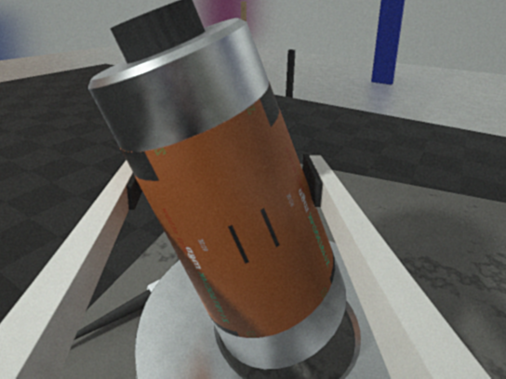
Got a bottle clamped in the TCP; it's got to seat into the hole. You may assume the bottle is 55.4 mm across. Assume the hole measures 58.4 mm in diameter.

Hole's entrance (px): (285, 319)
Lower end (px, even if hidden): (282, 303)
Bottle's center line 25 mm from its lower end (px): (261, 258)
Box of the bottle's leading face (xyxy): [225, 256, 342, 366]
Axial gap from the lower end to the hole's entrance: 10 mm
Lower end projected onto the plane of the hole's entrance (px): (281, 321)
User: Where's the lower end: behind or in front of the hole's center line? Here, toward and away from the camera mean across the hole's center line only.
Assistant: In front
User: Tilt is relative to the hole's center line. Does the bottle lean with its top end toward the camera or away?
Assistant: toward
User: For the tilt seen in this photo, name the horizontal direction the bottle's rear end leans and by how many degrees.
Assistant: Left, 21°
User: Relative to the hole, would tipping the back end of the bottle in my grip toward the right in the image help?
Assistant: Yes
